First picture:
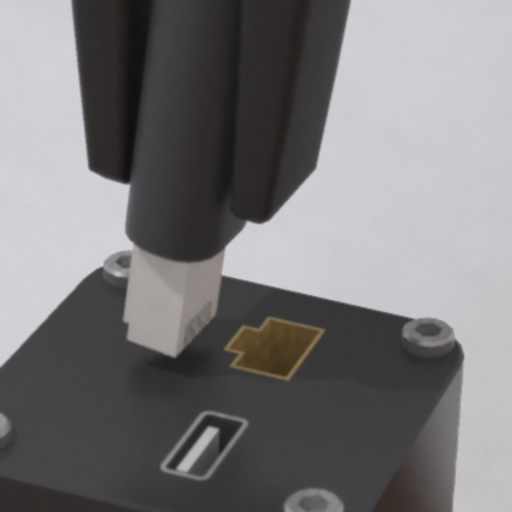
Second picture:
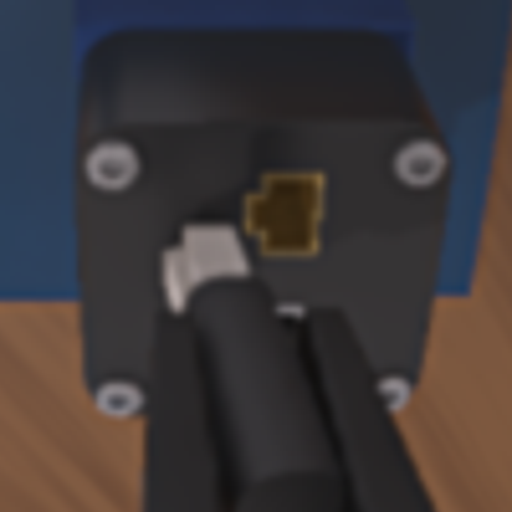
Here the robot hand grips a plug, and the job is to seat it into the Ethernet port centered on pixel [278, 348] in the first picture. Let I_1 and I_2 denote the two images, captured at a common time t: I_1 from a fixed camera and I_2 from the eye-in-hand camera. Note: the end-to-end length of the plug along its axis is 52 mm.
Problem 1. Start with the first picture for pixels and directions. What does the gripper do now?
Tilt the plug's tail end 7° left, pivoting on its tip. Turn it 2° counterclockwise, as seen from its tail end. Move the plug 13 mm right and 1 mm farther from the camera. Then slide it straight in.
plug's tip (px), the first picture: [171, 328]
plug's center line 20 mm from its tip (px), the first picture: [190, 193]
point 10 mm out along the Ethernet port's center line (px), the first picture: [279, 281]
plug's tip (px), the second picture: [205, 262]
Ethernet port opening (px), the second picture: [291, 214]
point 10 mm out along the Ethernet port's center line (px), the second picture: [299, 254]
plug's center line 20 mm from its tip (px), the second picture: [233, 348]
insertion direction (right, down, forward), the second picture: [0.04, -0.62, 0.78]
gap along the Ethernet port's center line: 3 mm
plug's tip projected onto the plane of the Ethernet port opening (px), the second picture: [203, 249]
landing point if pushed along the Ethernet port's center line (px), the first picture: [171, 350]
